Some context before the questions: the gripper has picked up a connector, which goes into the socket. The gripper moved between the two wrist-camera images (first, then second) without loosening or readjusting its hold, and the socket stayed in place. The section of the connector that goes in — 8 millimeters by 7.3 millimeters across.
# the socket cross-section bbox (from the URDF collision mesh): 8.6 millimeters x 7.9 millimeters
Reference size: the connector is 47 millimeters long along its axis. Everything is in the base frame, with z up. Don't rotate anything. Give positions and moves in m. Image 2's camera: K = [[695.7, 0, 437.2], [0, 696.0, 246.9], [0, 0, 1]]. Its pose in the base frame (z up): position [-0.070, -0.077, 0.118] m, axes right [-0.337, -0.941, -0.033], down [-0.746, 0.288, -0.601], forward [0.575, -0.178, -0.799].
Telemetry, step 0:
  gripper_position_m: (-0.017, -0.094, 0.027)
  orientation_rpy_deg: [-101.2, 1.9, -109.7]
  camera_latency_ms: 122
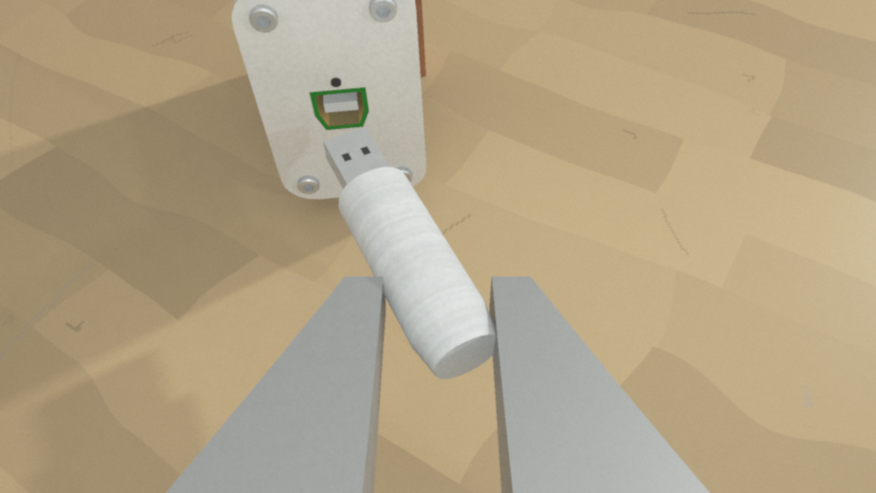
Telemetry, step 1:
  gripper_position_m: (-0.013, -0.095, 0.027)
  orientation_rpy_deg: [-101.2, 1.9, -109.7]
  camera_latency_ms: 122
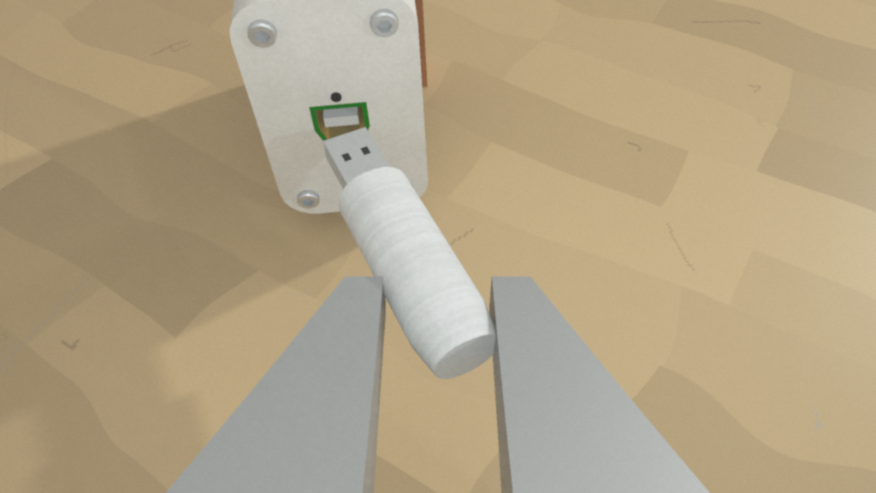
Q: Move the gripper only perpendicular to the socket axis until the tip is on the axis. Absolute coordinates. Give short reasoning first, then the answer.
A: Now at (-0.013, -0.095, 0.027)
Move by (0.000, 0.001, -0.001)
x: -0.013 + 0.000 = -0.013
y: -0.095 + 0.001 = -0.094
z: 0.027 - 0.001 = 0.026
Answer: (-0.013, -0.094, 0.026)
